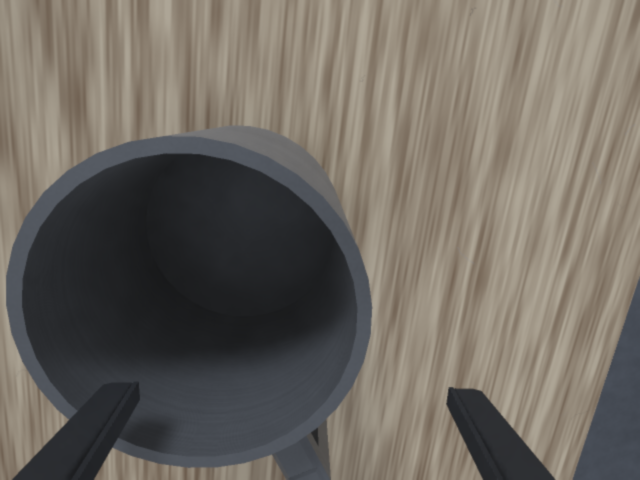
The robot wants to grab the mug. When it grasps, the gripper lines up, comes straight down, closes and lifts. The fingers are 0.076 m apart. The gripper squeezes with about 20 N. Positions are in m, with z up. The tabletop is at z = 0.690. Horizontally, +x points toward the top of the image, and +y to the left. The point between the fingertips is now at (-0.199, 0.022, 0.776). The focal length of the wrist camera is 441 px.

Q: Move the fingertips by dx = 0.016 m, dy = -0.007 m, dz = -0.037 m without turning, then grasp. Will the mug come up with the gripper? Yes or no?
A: Yes

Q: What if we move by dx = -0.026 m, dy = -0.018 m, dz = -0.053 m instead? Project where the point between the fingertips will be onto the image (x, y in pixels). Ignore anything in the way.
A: (346, 366)

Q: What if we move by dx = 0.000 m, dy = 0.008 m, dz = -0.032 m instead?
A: (271, 331)

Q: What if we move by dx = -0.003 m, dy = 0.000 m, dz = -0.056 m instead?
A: (298, 307)

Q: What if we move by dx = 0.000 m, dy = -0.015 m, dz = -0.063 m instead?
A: (336, 292)

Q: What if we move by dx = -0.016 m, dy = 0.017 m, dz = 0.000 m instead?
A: (231, 447)

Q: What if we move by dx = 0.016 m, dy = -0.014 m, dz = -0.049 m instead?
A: (339, 266)

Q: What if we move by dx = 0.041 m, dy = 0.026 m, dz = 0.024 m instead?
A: (135, 272)

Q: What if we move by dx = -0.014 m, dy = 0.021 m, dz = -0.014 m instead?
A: (225, 406)
